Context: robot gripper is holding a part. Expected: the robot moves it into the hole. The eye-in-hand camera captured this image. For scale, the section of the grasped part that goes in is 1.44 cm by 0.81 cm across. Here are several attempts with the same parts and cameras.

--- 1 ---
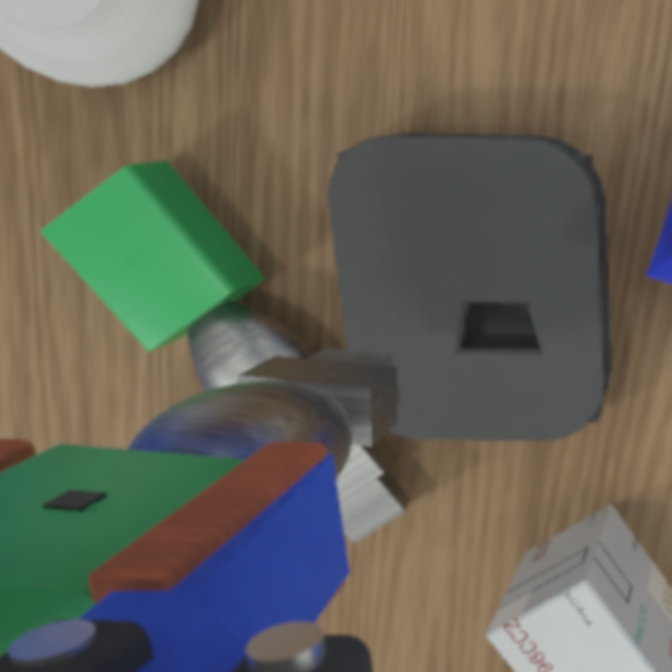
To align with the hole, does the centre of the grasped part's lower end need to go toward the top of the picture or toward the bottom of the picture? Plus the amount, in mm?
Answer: up, 0.4 mm

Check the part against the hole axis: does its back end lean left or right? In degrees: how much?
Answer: right, 1°

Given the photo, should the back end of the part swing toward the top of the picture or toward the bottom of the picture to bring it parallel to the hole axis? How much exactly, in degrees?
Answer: down, 2°

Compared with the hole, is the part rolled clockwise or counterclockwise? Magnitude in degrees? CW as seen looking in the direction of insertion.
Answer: clockwise, 5°

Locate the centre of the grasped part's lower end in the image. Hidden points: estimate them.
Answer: [360, 373]

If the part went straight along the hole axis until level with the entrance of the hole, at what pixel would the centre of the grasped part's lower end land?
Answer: [420, 329]

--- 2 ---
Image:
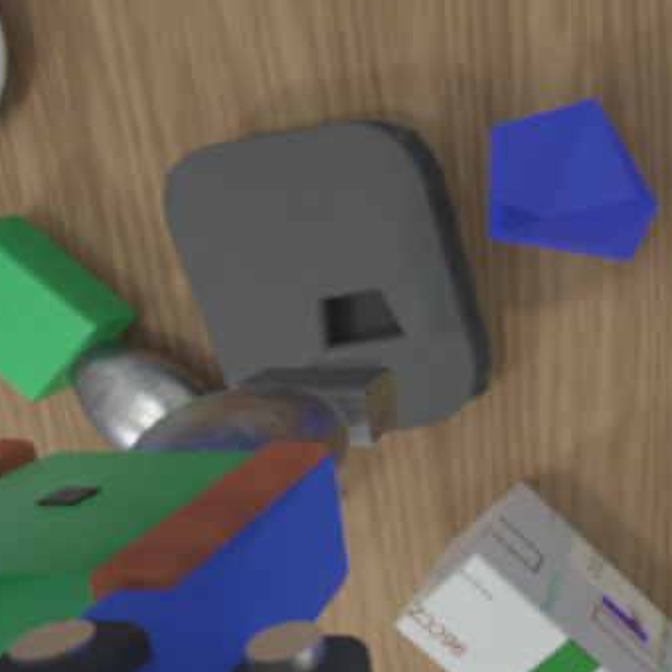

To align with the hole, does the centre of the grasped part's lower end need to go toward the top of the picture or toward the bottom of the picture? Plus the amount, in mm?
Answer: up, 3.6 mm

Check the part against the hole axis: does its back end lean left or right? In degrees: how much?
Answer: right, 3°

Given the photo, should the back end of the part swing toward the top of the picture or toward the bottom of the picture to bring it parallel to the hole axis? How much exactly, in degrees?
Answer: down, 3°

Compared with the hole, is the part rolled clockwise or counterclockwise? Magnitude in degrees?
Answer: clockwise, 11°

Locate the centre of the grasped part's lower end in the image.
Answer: [356, 379]

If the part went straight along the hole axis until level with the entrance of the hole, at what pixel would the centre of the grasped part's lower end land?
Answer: [419, 335]

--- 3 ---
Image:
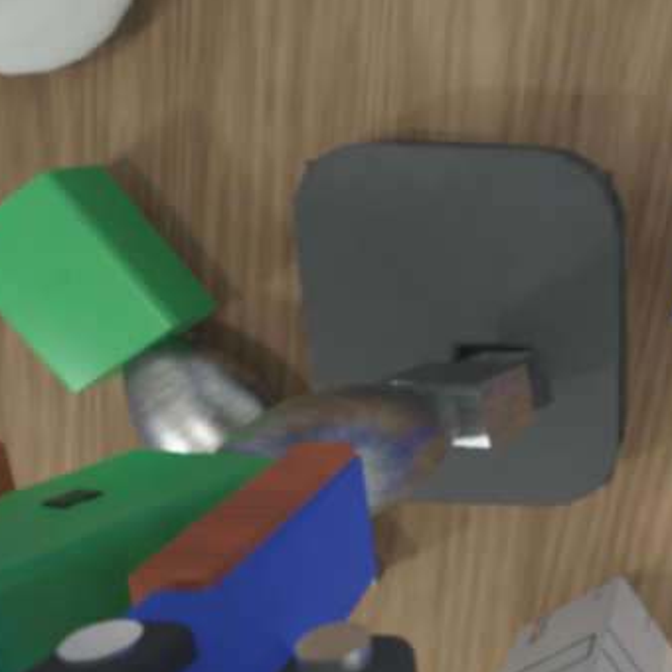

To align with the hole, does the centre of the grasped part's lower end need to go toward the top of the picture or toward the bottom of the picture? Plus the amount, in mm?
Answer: down, 0.6 mm

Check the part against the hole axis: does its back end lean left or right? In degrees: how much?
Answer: left, 22°

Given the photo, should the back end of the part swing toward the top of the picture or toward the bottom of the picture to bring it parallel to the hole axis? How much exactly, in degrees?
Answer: down, 1°

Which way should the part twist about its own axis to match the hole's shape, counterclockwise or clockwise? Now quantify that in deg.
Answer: clockwise, 8°

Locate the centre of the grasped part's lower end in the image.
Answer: [516, 374]

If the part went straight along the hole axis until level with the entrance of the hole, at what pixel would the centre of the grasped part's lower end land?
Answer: [520, 370]

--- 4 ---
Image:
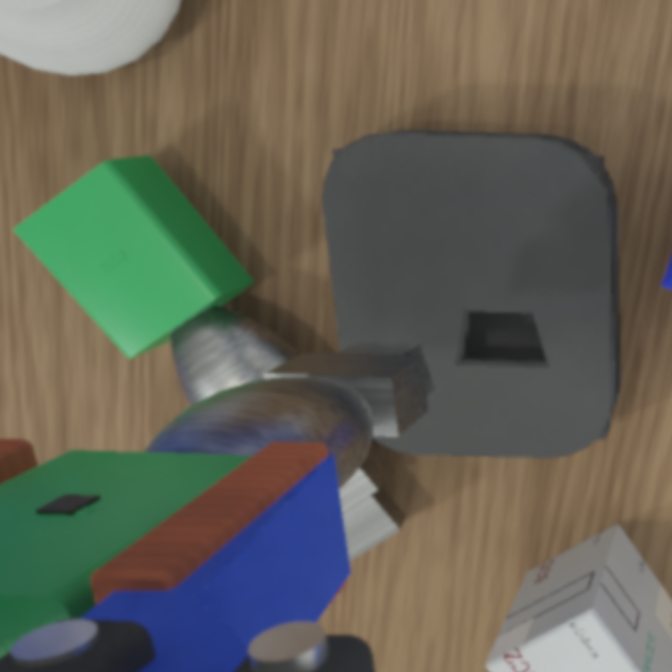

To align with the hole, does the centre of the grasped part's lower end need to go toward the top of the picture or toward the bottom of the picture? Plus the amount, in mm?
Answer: down, 0.5 mm

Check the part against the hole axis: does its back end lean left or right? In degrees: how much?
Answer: left, 3°

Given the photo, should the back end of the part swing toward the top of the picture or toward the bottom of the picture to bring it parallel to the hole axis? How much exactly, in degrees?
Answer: 0°

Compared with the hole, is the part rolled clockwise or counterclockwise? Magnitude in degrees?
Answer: counterclockwise, 1°

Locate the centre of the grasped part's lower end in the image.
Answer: [392, 364]

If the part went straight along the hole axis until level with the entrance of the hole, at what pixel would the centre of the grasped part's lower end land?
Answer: [429, 335]

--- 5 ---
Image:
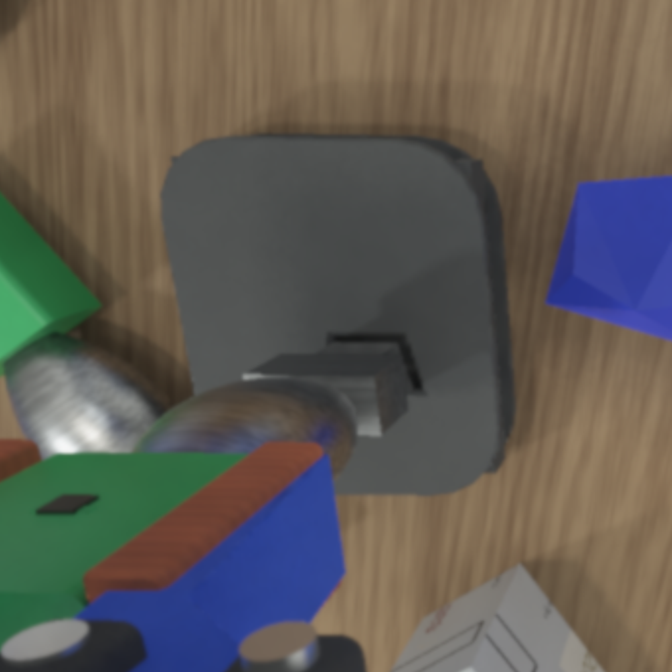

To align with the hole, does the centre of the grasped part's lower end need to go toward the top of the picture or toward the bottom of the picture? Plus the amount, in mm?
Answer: 0.0 mm

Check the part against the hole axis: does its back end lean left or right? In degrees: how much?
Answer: 0°

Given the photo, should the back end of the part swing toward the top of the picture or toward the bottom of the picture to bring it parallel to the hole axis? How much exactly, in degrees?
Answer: 0°

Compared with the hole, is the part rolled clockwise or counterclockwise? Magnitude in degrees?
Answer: 0°

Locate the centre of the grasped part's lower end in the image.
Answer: [369, 364]

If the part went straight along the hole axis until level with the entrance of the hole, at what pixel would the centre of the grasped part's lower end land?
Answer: [370, 363]

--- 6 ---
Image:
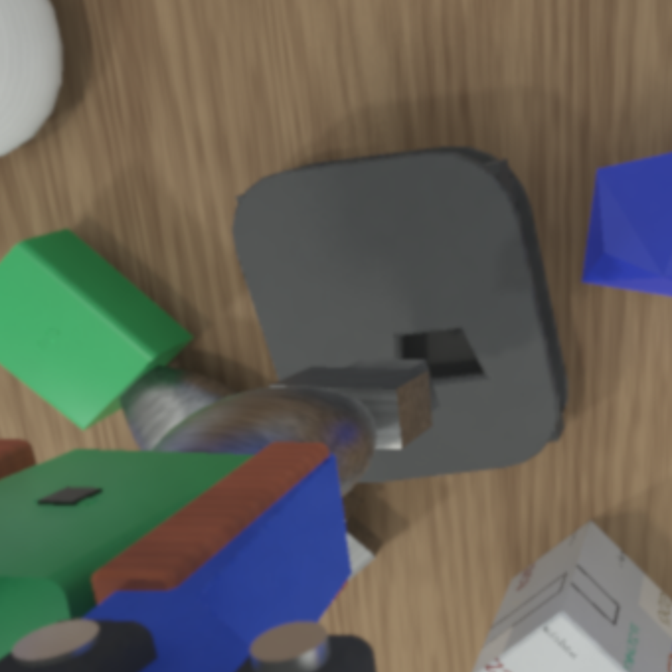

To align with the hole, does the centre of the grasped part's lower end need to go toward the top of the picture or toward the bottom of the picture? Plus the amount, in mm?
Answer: down, 1.7 mm

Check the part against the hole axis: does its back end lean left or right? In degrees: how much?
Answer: left, 4°

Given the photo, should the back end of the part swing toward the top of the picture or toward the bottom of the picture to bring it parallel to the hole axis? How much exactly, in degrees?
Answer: down, 6°

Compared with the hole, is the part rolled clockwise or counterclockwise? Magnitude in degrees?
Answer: clockwise, 8°

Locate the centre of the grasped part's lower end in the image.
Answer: [398, 381]

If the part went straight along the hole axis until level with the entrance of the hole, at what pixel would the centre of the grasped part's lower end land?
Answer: [431, 348]

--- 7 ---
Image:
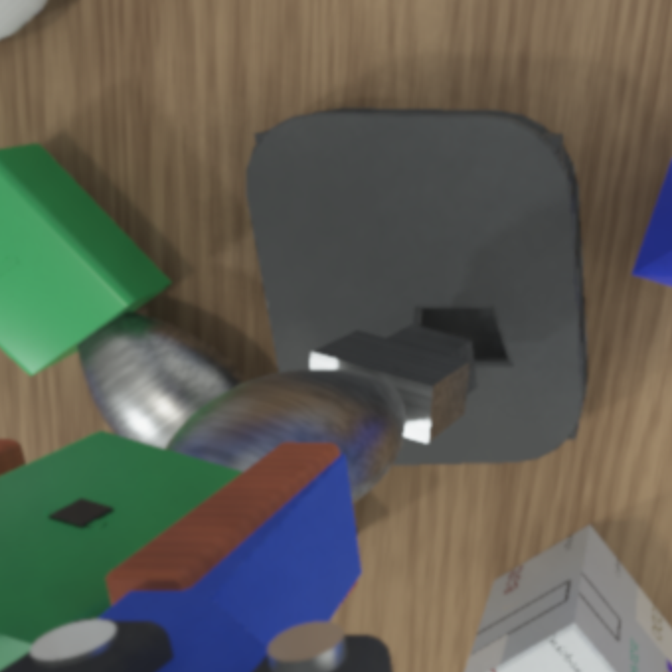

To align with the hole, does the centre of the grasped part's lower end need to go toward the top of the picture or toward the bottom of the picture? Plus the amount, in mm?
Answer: up, 1.1 mm

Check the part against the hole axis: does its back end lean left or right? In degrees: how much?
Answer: left, 15°

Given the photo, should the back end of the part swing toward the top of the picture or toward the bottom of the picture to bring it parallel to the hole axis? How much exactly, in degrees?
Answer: down, 1°

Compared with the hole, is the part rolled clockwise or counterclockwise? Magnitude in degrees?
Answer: clockwise, 11°

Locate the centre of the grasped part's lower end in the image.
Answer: [441, 353]

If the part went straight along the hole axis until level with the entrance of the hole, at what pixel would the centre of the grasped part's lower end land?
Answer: [449, 342]

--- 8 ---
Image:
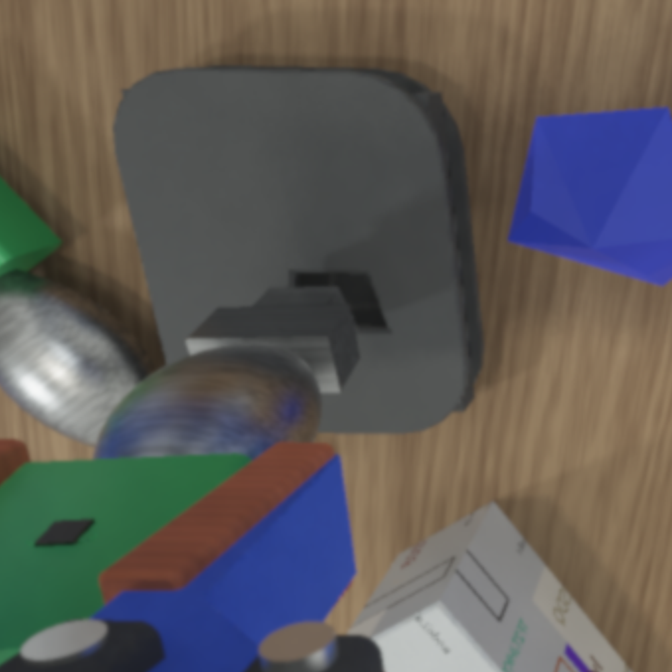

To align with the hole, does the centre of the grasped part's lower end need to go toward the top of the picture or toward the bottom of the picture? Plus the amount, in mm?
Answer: down, 0.2 mm

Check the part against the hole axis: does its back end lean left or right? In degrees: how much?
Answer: right, 6°

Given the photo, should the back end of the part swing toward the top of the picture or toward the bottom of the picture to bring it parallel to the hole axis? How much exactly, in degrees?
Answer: up, 7°

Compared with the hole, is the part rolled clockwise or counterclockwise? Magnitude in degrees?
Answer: 0°

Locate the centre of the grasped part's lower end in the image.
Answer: [310, 308]

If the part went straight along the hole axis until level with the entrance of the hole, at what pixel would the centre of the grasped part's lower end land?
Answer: [322, 301]
